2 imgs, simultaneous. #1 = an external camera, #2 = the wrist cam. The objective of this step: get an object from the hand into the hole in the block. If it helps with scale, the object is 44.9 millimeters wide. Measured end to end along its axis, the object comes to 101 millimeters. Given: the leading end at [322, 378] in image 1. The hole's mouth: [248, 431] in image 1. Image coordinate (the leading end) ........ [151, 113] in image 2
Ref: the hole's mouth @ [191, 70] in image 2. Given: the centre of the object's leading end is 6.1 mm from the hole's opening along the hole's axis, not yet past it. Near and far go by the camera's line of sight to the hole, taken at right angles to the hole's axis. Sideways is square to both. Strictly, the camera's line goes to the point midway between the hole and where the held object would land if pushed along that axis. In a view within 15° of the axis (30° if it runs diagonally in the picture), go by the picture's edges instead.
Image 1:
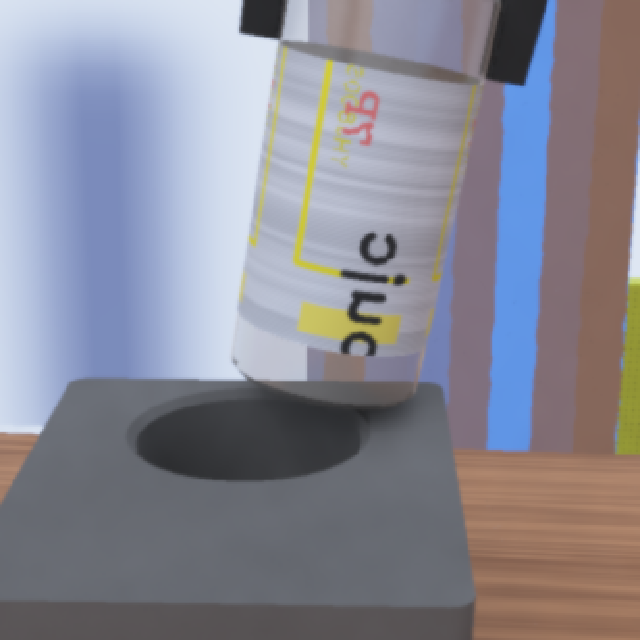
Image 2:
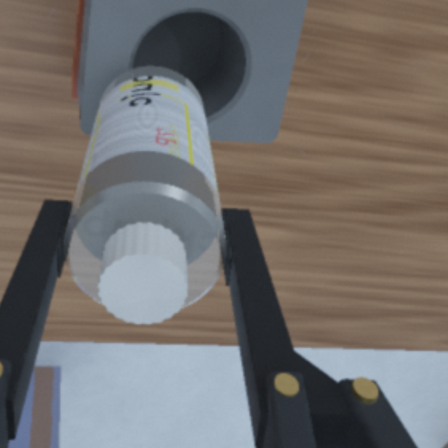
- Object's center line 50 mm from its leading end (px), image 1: [362, 164]
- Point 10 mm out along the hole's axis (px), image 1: [247, 389]
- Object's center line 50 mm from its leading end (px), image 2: [148, 176]
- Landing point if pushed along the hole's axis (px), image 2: [149, 107]
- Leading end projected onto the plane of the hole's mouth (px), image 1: [322, 402]
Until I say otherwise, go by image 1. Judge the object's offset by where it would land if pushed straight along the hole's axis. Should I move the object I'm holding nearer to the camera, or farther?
I should move it nearer.
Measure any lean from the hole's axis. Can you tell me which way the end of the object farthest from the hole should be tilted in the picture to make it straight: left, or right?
Left
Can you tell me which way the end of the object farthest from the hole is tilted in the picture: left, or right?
Right
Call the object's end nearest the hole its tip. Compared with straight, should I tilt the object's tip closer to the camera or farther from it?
Farther from the camera.
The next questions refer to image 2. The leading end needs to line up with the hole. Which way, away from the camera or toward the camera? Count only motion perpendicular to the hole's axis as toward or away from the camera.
Toward
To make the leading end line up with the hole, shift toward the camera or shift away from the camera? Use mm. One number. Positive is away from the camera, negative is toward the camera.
-7
